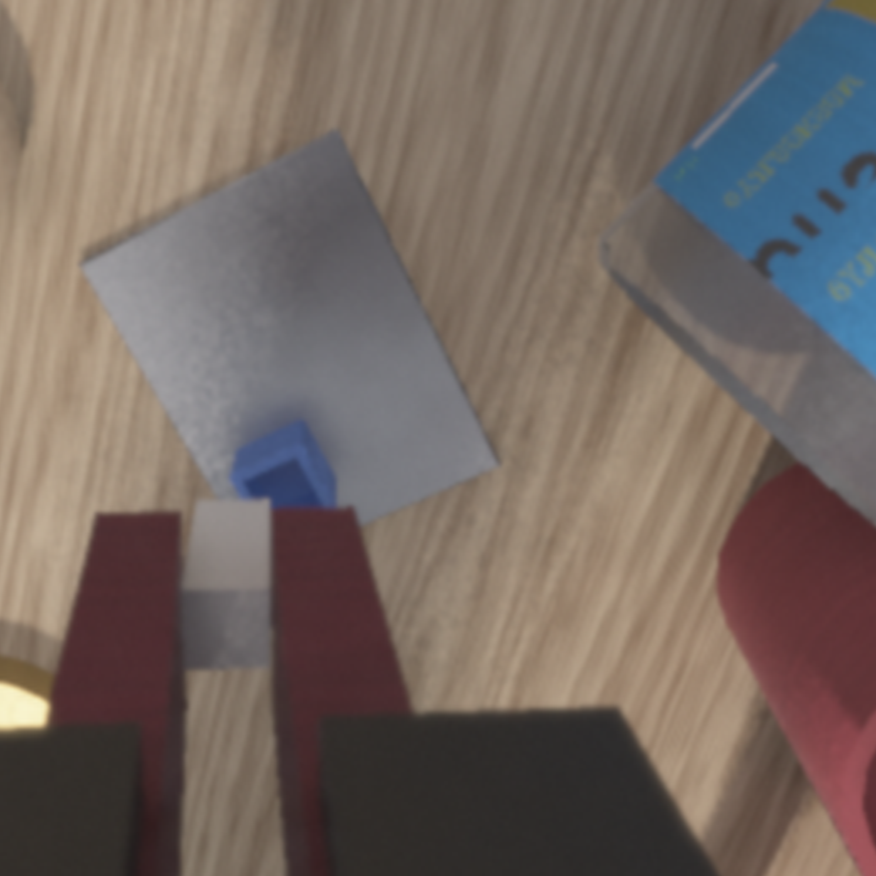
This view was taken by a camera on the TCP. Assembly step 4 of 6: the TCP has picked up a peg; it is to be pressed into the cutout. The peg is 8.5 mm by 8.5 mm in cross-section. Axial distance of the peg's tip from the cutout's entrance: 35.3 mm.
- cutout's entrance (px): [283, 494]
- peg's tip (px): [234, 533]
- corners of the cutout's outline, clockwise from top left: [242, 481], [296, 456], [323, 506], [270, 530]
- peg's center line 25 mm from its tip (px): [226, 623]
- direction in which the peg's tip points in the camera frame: [-0.01, -0.27, 0.96]
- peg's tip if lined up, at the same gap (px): [267, 618]
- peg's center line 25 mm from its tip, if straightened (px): [210, 650]
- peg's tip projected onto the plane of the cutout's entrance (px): [256, 422]

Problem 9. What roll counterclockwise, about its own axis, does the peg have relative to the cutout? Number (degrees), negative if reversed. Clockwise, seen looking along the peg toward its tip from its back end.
-27

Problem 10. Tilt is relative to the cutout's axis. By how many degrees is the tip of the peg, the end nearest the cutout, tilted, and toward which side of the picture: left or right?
3° to the left

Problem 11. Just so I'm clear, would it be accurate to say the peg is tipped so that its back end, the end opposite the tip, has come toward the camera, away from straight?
Yes

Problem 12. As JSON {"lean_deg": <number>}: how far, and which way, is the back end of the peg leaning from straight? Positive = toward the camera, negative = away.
{"lean_deg": 7}

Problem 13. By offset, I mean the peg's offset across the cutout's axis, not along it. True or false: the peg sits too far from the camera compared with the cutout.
False

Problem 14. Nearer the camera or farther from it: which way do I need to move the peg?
Farther from it.

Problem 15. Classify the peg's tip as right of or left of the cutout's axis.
left
